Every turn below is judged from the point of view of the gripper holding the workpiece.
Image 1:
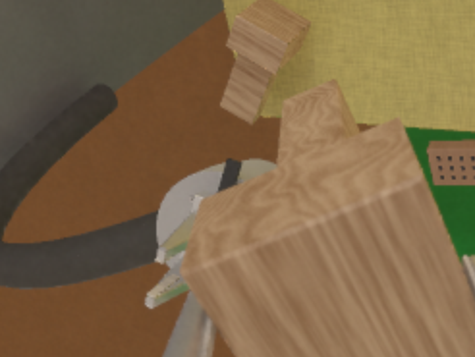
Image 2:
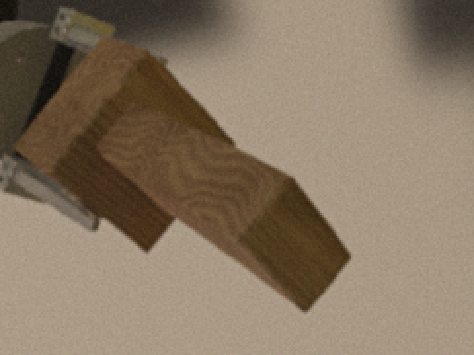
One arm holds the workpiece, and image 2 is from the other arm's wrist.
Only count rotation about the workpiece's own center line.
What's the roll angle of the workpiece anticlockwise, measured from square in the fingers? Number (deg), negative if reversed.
19
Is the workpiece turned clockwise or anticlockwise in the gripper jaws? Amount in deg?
19 degrees anticlockwise
